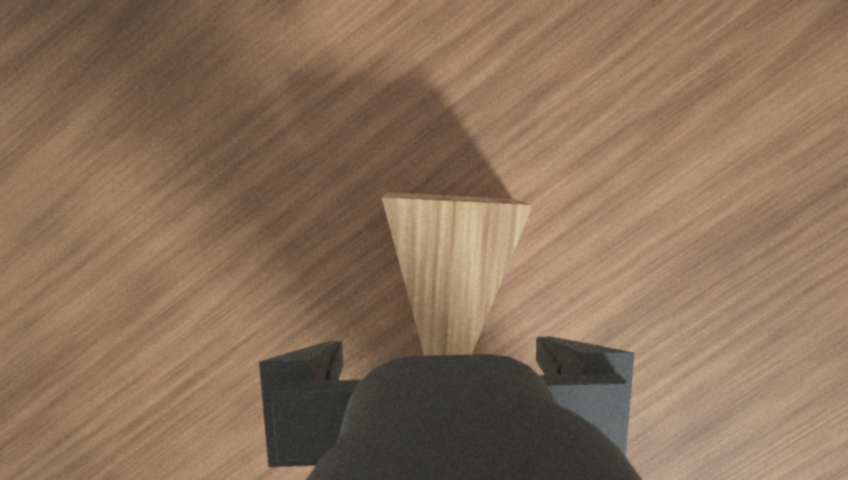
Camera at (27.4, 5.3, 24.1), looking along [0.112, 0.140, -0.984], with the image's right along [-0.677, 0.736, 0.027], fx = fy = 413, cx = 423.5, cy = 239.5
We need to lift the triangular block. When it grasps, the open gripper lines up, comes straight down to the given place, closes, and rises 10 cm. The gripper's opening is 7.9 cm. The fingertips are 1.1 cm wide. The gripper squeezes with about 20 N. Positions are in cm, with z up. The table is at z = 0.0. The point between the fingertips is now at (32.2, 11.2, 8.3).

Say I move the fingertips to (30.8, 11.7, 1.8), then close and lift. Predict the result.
It's held firmly, and lifts cleanly.

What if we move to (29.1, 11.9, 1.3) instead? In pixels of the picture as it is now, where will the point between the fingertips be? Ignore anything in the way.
(478, 266)

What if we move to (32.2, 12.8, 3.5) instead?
(456, 330)

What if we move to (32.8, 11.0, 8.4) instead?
(426, 360)

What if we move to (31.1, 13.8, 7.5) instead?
(500, 364)

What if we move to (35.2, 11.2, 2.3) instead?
(396, 341)

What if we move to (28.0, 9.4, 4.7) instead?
(466, 234)

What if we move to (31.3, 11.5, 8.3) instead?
(459, 342)

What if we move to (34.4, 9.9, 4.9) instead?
(386, 336)
